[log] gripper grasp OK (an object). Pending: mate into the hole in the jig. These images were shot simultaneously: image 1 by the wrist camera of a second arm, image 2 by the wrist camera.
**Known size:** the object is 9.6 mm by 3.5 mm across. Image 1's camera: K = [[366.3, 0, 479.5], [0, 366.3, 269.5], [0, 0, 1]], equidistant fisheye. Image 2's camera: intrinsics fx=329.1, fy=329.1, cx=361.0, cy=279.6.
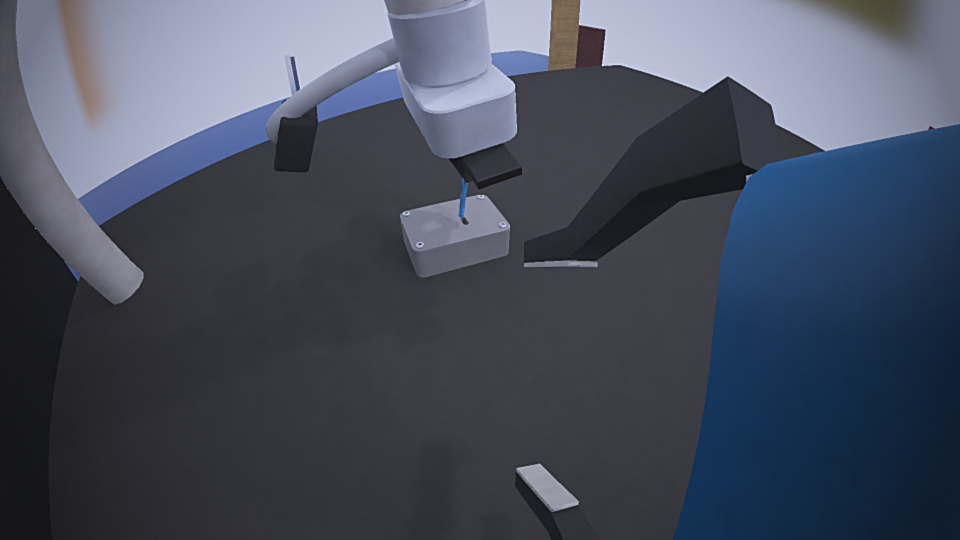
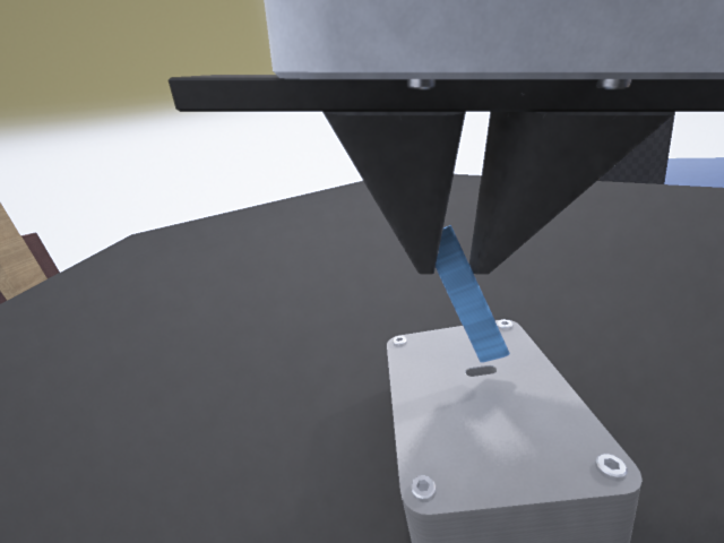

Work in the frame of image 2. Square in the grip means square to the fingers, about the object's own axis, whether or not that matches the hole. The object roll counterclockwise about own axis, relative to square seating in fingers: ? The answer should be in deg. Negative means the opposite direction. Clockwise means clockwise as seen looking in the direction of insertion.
-24

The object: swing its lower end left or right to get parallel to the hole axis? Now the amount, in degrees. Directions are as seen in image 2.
left, 20 degrees

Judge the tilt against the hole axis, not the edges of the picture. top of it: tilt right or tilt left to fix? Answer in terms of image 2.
right

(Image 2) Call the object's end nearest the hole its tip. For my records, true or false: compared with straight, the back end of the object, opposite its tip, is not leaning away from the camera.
False

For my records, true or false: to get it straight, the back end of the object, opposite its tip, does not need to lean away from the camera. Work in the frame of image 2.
True

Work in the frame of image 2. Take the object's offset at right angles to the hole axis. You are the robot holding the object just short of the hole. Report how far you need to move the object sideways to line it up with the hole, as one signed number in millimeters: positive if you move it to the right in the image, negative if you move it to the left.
-4.3 mm

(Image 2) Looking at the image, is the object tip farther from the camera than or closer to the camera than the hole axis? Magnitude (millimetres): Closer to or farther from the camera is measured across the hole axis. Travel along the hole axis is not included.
closer, 2.4 mm

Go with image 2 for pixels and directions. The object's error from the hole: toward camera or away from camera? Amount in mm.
Toward camera, 2.4 mm.

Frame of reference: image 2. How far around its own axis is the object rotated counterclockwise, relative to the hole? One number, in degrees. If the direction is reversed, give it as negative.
-17

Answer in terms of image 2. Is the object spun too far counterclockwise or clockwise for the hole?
Clockwise

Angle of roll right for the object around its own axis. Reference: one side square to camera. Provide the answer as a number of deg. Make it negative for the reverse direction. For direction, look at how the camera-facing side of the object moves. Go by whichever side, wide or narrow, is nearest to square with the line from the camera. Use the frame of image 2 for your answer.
-11
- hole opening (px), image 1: (464, 220)
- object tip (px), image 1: (461, 215)
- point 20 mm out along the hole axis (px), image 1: (463, 197)
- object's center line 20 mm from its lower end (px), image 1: (464, 188)
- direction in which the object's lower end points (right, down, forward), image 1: [-0.13, 0.92, 0.37]
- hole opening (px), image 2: (481, 370)
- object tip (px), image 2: (494, 357)
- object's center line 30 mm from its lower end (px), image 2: (454, 271)
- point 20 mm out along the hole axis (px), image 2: (477, 319)
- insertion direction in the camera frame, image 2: [0.19, 0.91, 0.38]
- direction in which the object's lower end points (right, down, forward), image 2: [0.44, 0.89, 0.09]
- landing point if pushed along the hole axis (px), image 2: (495, 376)
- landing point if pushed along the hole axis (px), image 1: (461, 224)
